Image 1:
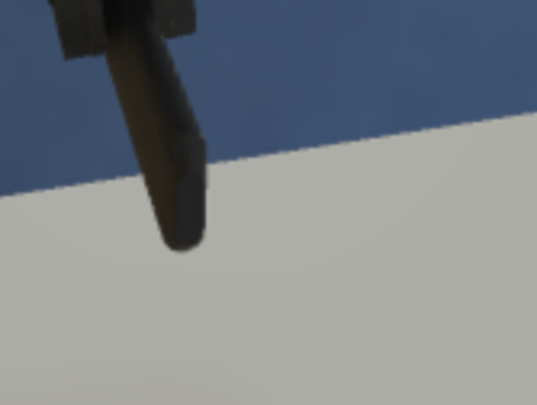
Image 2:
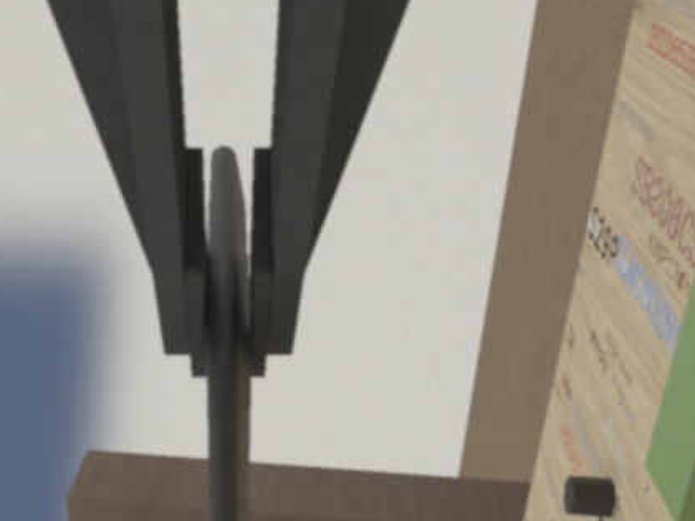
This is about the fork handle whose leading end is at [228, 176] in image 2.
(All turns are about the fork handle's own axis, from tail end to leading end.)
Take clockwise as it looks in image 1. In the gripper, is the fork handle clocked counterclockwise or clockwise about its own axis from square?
clockwise
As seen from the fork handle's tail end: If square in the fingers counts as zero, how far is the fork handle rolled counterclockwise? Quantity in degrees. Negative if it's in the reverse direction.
10
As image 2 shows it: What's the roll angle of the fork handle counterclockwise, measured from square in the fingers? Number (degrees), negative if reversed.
10
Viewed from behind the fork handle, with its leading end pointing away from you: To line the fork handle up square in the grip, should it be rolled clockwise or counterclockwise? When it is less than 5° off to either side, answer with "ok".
clockwise
